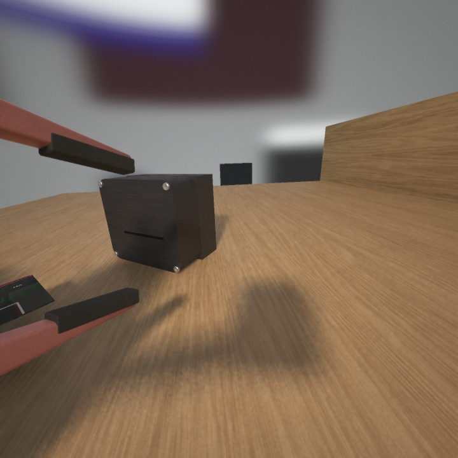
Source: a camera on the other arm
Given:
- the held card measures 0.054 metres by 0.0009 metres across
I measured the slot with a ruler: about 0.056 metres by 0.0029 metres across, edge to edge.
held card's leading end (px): (42, 286)
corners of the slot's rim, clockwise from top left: (124, 230), (163, 237), (163, 240), (124, 233)
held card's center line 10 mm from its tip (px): (23, 293)
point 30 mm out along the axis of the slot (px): (116, 246)
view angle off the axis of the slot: 53°
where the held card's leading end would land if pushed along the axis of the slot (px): (141, 242)
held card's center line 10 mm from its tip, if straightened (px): (24, 294)
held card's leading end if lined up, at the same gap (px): (41, 276)
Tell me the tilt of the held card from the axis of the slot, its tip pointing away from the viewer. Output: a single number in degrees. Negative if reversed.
-10
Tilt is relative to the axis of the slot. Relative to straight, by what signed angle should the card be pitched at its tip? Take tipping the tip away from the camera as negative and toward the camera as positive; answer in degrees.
-10°
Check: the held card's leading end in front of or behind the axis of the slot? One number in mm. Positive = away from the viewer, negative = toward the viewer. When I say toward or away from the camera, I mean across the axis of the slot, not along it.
7.3
